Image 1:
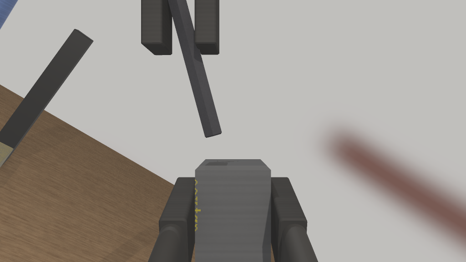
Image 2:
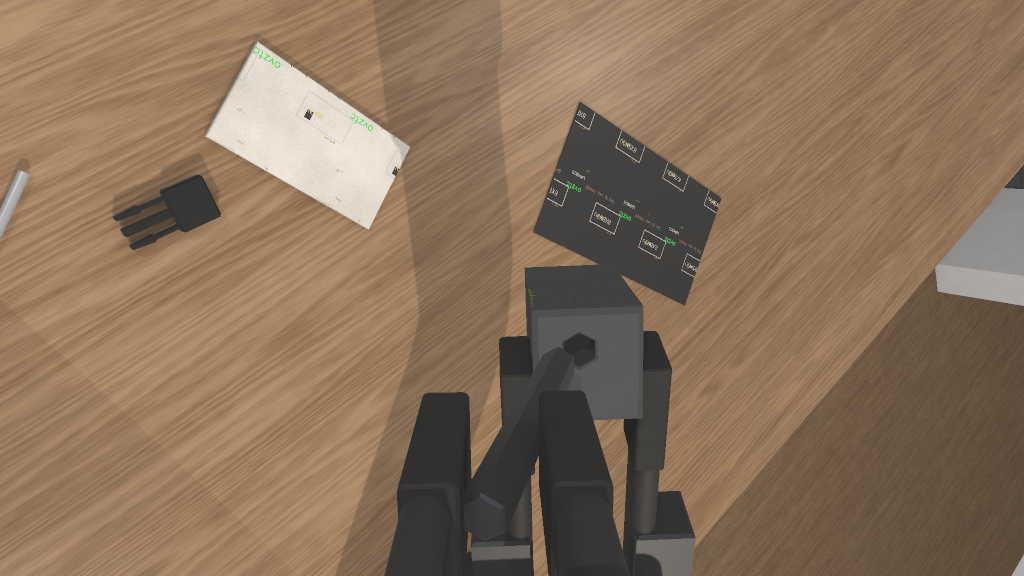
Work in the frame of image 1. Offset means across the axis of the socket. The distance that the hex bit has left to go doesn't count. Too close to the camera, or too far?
Too far.

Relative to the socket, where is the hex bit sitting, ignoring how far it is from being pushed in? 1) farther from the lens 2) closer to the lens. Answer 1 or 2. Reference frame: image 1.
1

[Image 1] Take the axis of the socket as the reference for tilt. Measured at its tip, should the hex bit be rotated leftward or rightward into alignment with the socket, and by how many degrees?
Leftward, 15°

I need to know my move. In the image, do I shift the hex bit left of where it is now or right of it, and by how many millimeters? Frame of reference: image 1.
Right of it, 5.8 mm
